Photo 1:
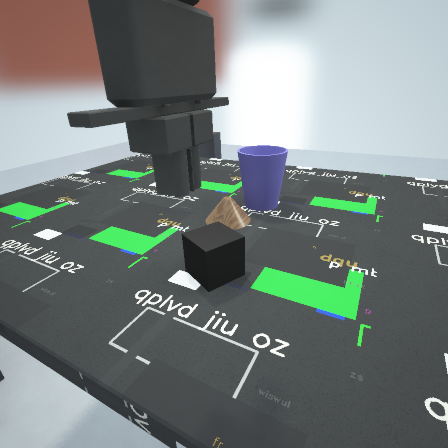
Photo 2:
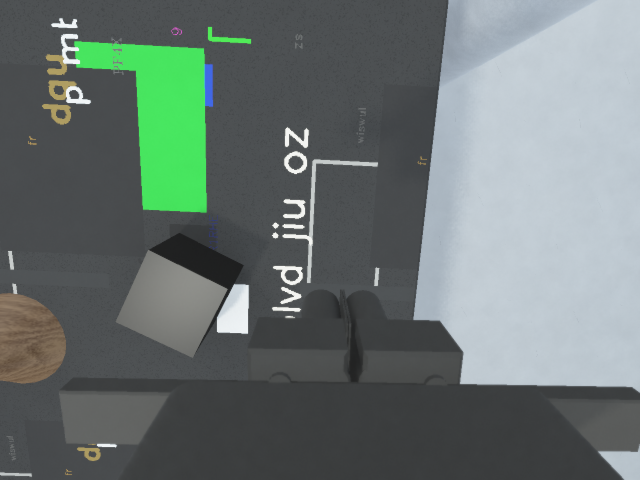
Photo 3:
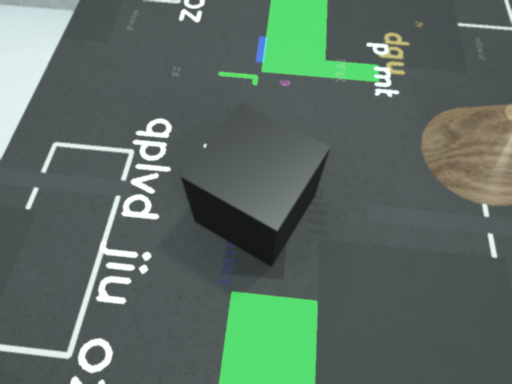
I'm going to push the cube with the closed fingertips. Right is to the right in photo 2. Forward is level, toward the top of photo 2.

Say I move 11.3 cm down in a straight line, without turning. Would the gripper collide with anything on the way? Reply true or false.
false
